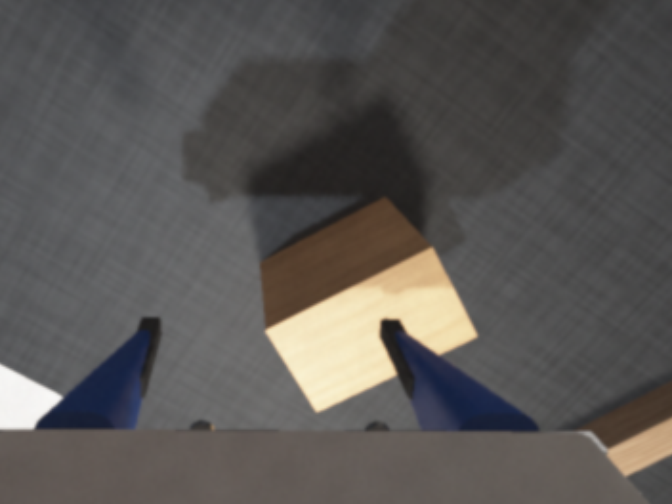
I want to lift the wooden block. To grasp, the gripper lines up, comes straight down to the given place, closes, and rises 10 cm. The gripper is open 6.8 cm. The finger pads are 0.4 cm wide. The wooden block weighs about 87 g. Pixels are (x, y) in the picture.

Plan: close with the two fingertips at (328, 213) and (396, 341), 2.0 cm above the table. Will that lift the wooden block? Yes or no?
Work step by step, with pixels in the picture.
Way in: clear.
The fingers overlap it by 3.7 cm from their tips.
Width at the pads: 3.9 cm
Once gripped, the pads press on it head-on.
Weight: about 87 g
Center of mass: (354, 294), 0.6 cm horizontally from the middle of where it's gripped
The pads can hold that.
Answer: Yes
